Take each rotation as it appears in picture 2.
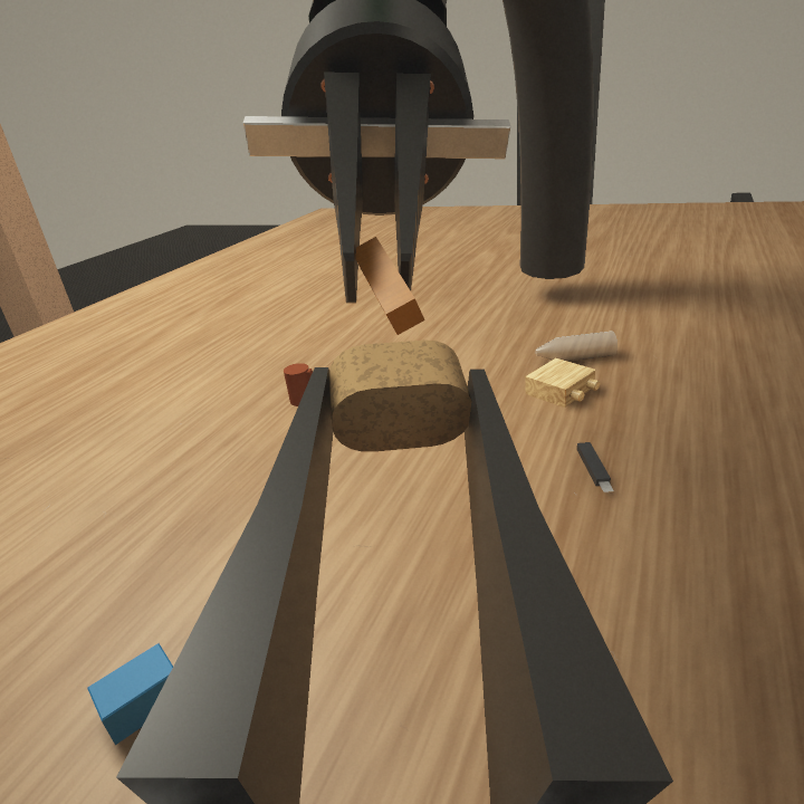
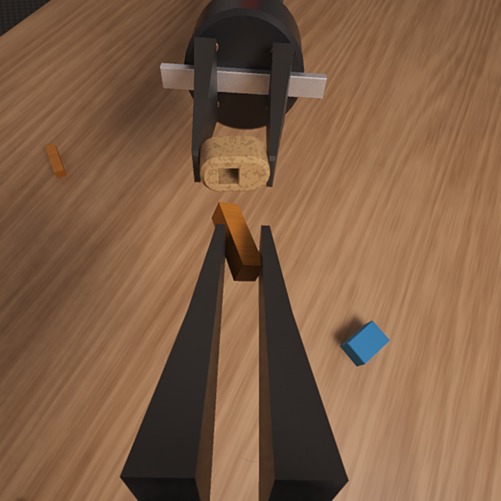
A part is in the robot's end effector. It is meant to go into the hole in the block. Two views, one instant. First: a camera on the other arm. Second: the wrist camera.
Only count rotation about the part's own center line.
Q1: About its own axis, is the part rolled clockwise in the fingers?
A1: yes
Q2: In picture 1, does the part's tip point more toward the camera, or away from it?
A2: toward
